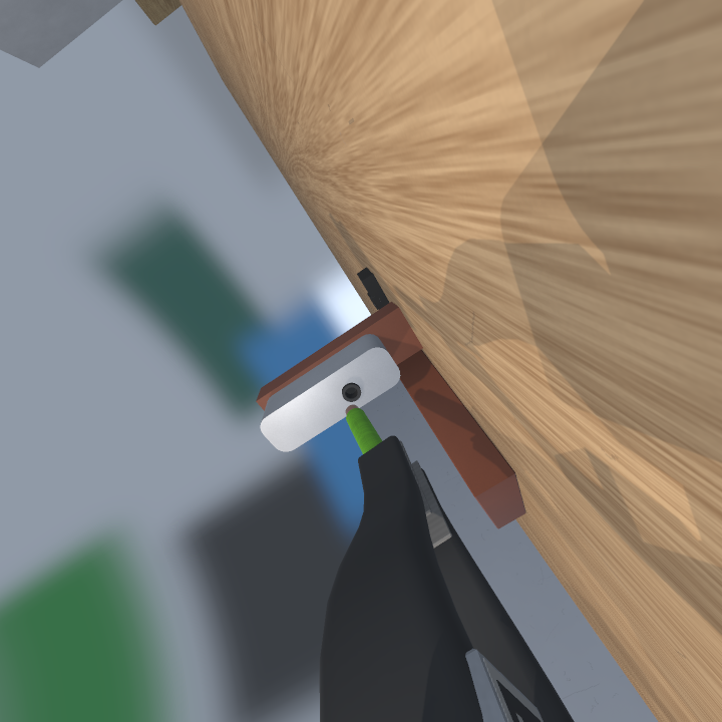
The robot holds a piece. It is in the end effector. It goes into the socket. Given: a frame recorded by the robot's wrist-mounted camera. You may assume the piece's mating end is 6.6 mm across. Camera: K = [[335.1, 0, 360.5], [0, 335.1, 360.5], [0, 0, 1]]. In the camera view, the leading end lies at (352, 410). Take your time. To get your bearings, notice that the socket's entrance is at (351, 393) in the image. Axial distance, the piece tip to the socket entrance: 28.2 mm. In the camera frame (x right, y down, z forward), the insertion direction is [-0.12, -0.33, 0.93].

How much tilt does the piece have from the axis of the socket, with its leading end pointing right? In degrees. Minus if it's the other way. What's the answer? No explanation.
-8
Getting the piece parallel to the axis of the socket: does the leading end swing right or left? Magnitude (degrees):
right, 8 deg
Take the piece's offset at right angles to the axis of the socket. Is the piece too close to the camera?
Yes.
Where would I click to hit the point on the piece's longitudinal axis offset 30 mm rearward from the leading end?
(370, 444)
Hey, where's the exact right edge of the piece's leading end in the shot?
(358, 408)
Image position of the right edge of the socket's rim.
(357, 391)
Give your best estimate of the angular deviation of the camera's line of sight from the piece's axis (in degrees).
29 deg
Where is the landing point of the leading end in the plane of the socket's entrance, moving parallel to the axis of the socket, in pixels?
(347, 386)
